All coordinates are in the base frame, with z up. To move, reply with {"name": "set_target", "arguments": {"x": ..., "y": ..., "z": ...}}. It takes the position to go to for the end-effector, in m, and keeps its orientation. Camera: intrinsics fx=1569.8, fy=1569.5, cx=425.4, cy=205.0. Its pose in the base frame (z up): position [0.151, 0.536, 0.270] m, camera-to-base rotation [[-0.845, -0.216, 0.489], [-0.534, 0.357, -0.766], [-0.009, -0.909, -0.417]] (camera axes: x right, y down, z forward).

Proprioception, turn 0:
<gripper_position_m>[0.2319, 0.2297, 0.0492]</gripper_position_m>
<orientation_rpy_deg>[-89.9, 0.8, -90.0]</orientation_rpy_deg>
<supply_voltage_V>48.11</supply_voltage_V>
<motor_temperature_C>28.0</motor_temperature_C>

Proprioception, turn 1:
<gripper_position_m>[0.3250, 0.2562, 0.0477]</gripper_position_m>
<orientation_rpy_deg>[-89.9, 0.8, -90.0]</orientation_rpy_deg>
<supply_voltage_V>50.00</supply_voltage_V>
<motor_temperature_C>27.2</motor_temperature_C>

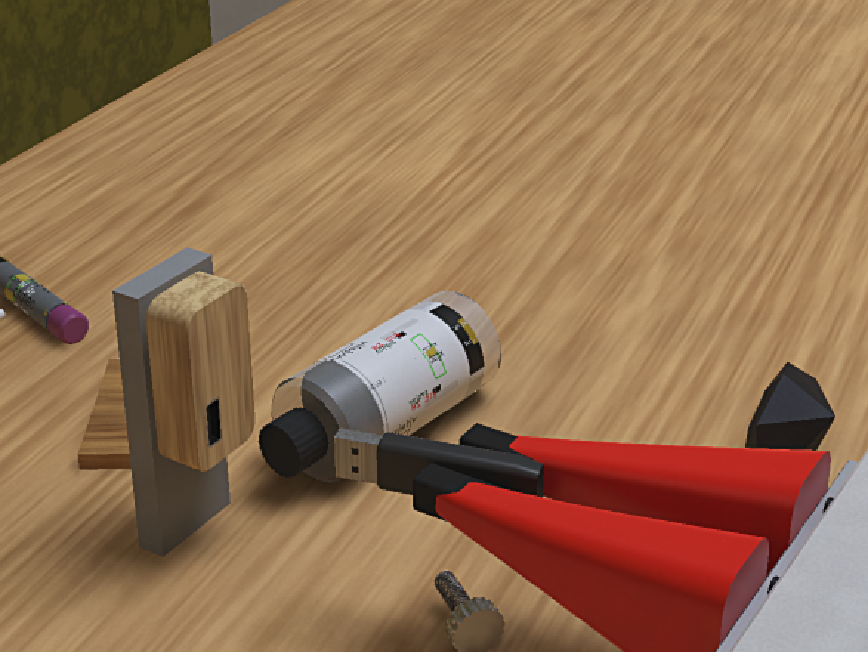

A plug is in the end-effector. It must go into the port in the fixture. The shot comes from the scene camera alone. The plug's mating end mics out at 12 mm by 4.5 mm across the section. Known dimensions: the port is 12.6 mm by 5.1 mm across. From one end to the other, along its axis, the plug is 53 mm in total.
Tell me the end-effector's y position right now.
0.2562

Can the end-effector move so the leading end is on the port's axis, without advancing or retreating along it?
{"name": "set_target", "arguments": {"x": 0.3250, "y": 0.2566, "z": 0.0434}}

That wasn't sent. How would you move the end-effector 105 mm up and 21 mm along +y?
{"name": "set_target", "arguments": {"x": 0.3250, "y": 0.2772, "z": 0.1527}}

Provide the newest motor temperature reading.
27.2 C

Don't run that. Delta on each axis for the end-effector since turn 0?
[0.0931, 0.0265, -0.0015]
